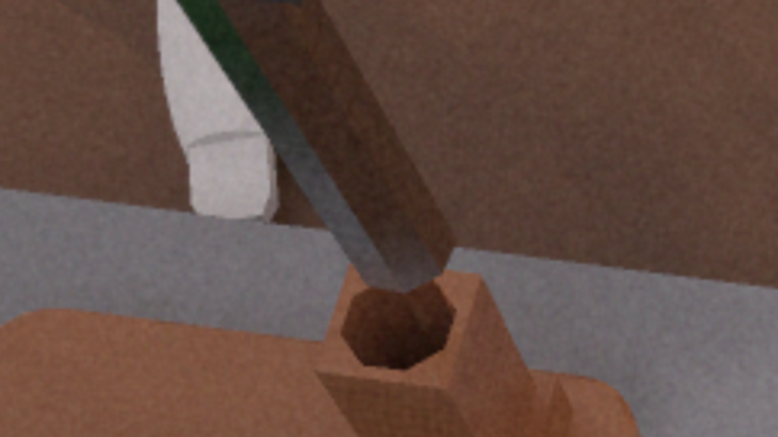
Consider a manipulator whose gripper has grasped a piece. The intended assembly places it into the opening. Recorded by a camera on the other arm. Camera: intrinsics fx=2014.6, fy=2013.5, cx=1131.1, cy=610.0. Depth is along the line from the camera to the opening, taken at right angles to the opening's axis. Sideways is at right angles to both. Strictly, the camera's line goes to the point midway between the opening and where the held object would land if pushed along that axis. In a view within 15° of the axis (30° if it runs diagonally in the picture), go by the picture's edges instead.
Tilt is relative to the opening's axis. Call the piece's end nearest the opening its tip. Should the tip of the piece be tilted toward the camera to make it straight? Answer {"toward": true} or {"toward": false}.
{"toward": false}
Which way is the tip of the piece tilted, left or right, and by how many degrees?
Right, 2.1 degrees
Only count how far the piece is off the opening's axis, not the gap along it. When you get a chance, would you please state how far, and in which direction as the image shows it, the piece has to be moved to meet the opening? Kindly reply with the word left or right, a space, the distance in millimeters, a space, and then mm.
left 4.1 mm
